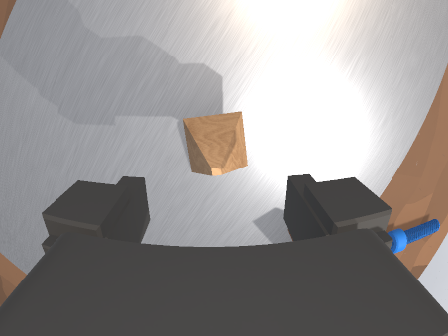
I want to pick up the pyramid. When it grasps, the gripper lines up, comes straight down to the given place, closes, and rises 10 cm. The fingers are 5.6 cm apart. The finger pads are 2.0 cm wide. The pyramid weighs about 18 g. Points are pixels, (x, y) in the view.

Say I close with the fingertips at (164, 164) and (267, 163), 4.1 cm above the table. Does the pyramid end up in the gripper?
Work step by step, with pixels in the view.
Way in: clear.
The fingers overlap it by 0.7 cm from their tips.
Width at the pads: 0.8 cm
Once gripped, the pads press on it about 20° from head-on.
Weight: about 18 g
Center of mass: (216, 149), 0.0 cm horizontally from the middle of where it's gripped
The pads can hold that.
Answer: Yes
